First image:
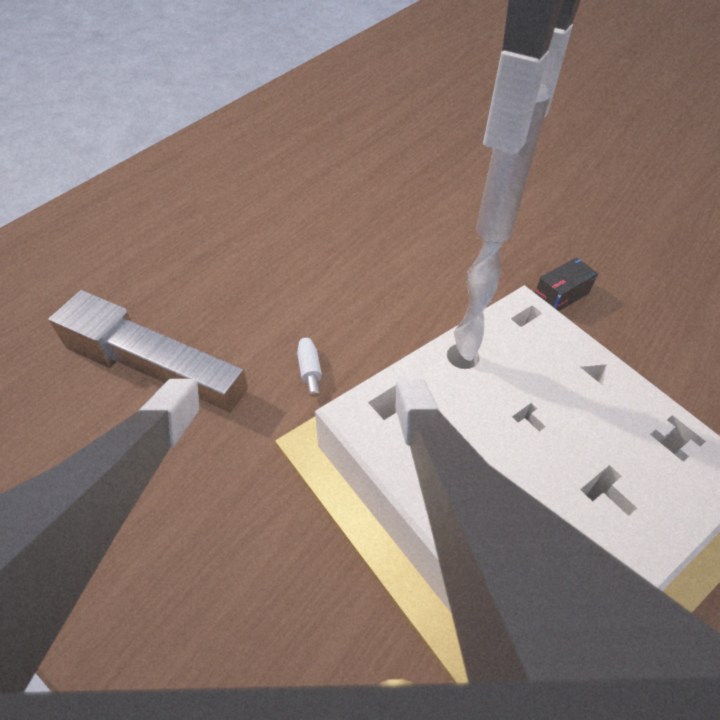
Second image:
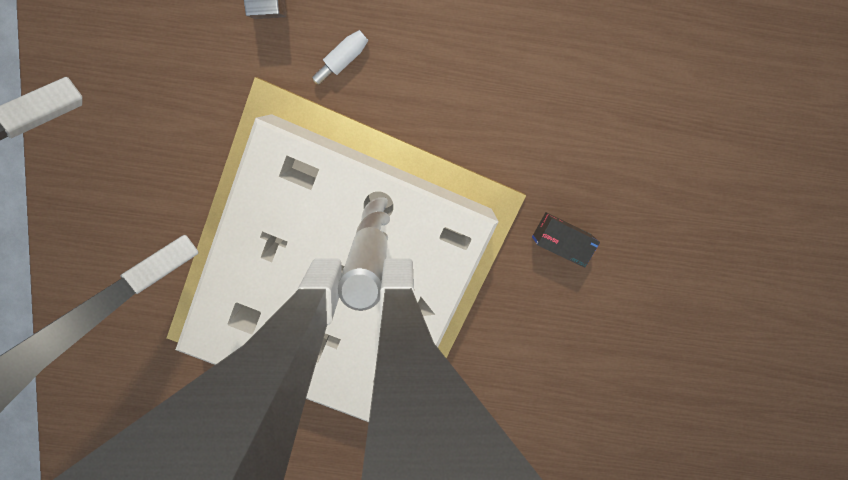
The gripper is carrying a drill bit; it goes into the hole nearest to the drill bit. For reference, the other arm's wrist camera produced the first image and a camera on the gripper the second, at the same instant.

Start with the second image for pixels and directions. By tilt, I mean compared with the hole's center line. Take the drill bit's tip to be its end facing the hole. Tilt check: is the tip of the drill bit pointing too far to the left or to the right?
left
